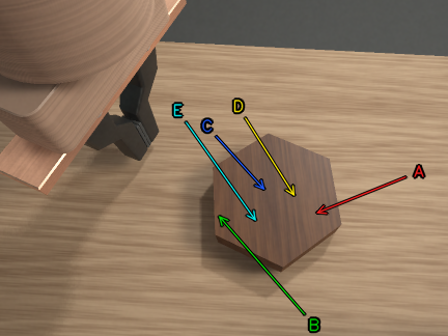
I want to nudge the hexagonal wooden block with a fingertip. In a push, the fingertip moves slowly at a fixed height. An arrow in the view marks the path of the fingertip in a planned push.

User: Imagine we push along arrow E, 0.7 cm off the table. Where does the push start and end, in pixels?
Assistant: From (186, 122) to (255, 219)

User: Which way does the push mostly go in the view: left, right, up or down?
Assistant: down

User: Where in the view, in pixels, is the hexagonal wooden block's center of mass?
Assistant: (274, 199)

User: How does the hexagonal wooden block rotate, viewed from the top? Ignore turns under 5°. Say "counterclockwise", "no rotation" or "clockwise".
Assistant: counterclockwise
